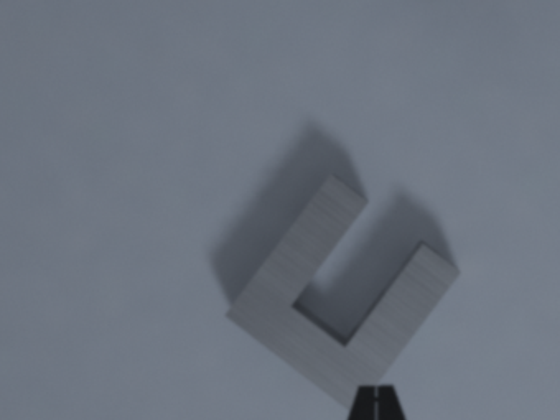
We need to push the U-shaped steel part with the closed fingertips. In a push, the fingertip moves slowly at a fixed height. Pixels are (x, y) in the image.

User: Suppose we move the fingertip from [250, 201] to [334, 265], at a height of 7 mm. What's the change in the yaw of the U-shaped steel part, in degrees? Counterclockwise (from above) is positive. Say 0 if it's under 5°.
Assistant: -14
